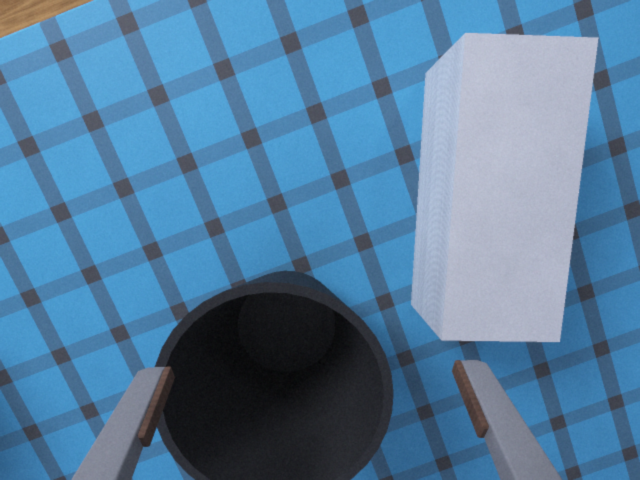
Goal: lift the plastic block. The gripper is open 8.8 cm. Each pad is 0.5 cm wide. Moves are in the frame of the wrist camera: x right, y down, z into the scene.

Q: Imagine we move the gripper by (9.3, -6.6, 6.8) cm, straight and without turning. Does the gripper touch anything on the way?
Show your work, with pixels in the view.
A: Path of the gripper's tip: (314, 368) to (501, 189)
Height above the table: 8.1 cm to 0.6 cm
After 4.2 cm, a finger hits the cup at (271, 289).
Answer: Yes.

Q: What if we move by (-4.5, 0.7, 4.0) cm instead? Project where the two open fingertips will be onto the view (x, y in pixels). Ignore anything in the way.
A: (106, 353) and (313, 348)

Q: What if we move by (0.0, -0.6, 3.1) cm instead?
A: (205, 326) and (424, 322)
